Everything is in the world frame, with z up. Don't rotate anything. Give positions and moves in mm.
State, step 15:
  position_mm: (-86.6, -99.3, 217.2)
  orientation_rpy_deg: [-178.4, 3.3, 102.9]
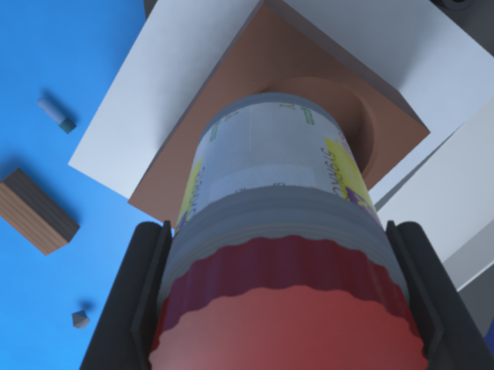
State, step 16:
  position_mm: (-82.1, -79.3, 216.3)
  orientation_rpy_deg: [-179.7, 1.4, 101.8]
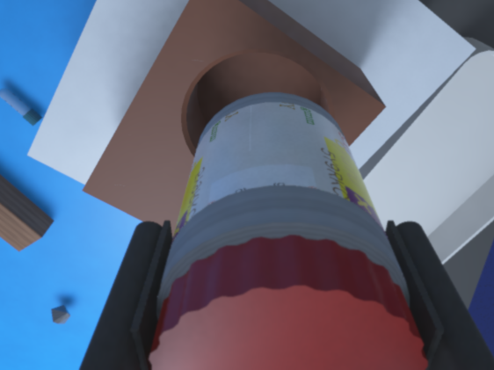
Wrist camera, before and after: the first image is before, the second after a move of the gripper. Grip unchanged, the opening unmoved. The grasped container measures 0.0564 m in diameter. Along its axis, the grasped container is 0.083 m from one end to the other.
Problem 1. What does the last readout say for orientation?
[-179.7, 1.4, 101.8]
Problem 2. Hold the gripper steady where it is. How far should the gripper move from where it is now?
(0.0, 0.0, 0.0)
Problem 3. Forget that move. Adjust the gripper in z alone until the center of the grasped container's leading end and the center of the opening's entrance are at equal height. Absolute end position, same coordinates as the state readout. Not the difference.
(-82.1, -79.3, 185.4)
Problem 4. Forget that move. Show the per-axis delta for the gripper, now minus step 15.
(4.5, 20.0, -0.9)
